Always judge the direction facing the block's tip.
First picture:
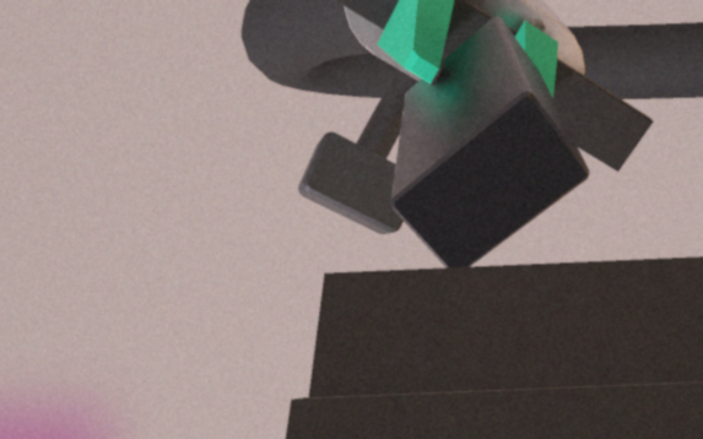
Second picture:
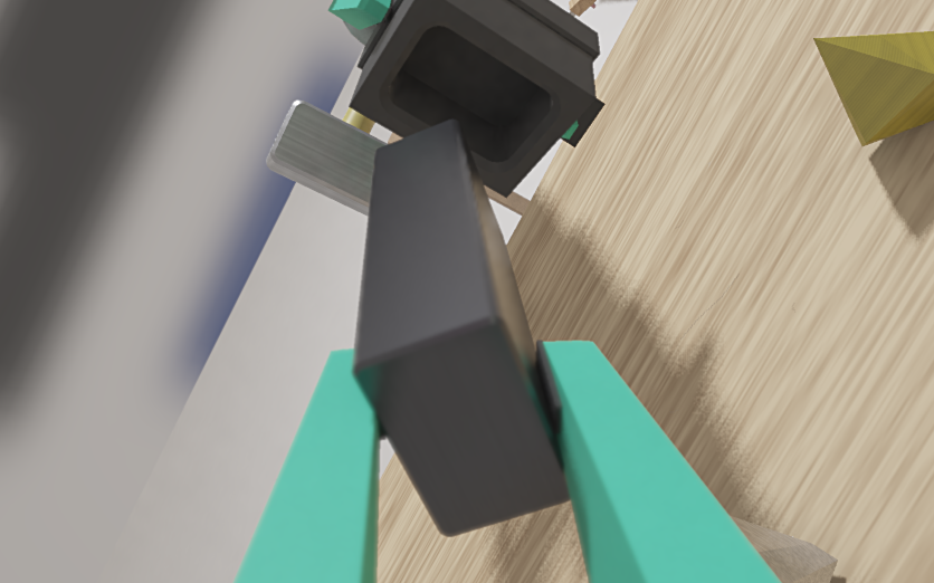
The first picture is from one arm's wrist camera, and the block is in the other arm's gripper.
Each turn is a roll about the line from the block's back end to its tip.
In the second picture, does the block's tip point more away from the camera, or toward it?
away
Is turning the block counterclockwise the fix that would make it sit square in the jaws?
yes
